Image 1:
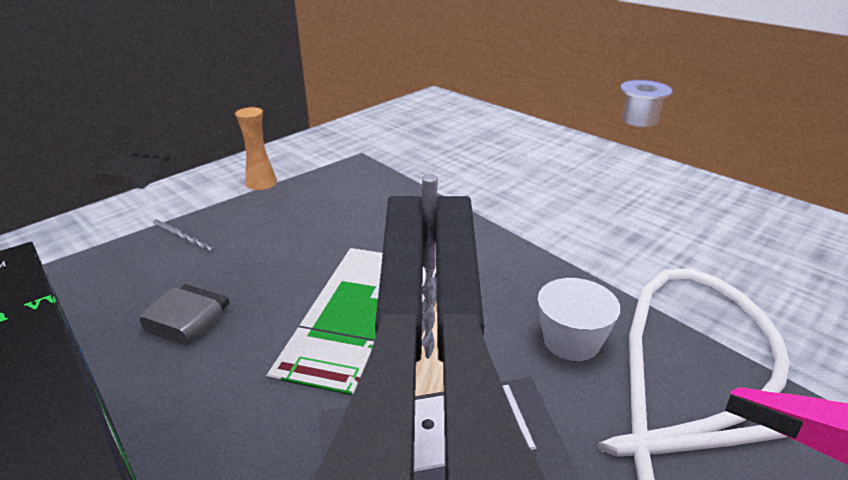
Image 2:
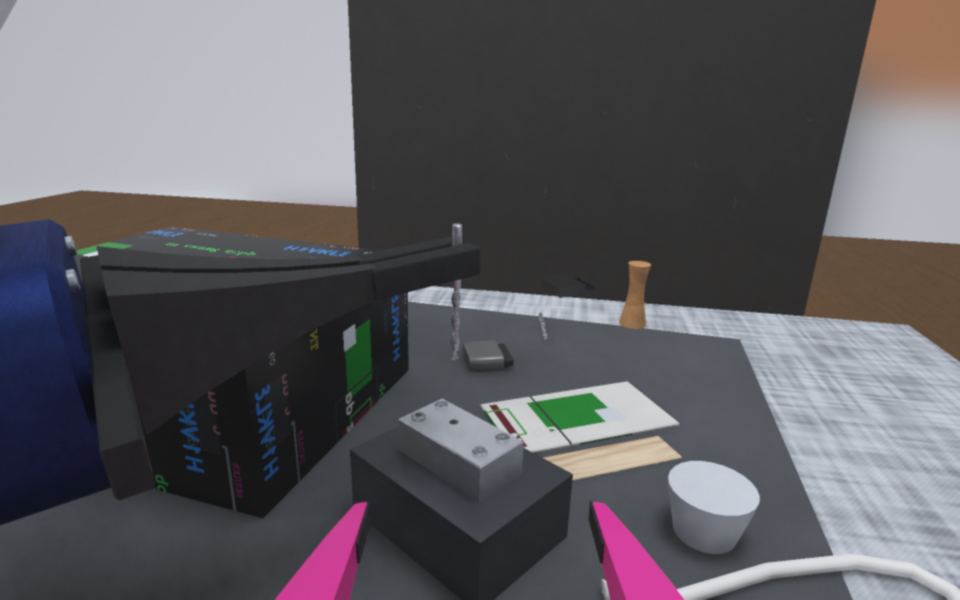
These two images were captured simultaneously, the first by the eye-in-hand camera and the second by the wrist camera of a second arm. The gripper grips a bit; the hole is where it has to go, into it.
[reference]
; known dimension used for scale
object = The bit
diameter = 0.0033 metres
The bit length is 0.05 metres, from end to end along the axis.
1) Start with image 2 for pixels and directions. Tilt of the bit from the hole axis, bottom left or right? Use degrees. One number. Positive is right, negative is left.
0
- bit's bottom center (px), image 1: [427, 354]
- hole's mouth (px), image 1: [427, 424]
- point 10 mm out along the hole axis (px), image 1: [427, 399]
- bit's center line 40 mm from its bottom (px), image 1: [429, 217]
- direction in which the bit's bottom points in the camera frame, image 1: [0.00, 0.84, 0.55]
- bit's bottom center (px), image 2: [454, 358]
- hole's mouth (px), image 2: [453, 422]
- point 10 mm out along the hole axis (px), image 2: [454, 398]
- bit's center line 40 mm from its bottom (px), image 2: [456, 252]
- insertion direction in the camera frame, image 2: [-0.03, 0.94, 0.34]
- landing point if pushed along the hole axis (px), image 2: [453, 422]
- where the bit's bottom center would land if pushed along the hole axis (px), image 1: [428, 424]
